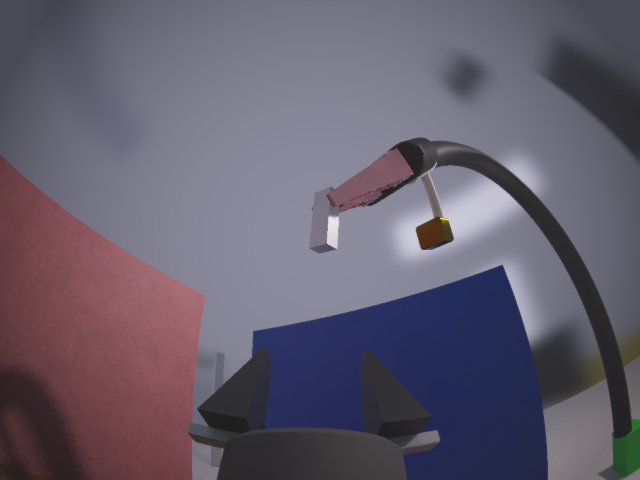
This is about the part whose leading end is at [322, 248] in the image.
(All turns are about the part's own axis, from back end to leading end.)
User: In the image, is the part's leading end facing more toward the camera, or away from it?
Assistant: toward
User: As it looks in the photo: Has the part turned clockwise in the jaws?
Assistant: yes
